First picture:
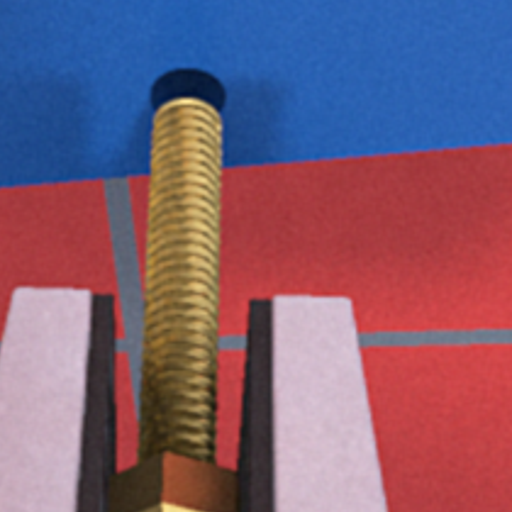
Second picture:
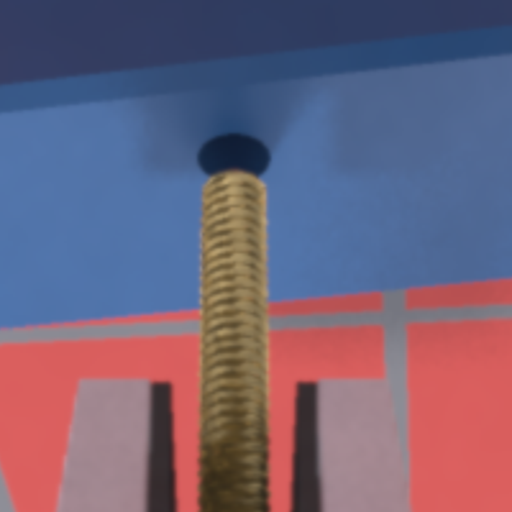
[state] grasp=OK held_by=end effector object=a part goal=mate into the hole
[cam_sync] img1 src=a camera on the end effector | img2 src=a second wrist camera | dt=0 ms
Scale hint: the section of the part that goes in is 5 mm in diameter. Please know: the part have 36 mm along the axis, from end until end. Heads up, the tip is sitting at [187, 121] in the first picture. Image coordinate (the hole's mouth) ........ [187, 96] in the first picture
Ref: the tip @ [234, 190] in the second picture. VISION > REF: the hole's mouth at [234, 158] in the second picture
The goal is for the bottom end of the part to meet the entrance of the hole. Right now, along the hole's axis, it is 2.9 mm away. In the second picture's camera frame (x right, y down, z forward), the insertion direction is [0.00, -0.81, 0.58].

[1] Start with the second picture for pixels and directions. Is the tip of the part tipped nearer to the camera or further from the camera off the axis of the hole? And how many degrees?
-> 0 deg

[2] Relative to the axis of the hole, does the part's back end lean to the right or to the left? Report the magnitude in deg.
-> 0 deg

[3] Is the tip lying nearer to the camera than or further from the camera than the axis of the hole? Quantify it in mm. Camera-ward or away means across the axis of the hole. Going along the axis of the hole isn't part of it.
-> Further, 0.3 mm
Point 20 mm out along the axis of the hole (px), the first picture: [181, 305]
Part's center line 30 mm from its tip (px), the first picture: [176, 465]
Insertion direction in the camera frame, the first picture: [0.03, -0.76, 0.65]
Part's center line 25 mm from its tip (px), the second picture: [234, 470]
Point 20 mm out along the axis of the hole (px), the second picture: [233, 372]
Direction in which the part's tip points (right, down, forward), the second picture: [0.00, -0.81, 0.59]
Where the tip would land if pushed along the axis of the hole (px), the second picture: [234, 161]
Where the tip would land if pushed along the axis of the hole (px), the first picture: [187, 93]
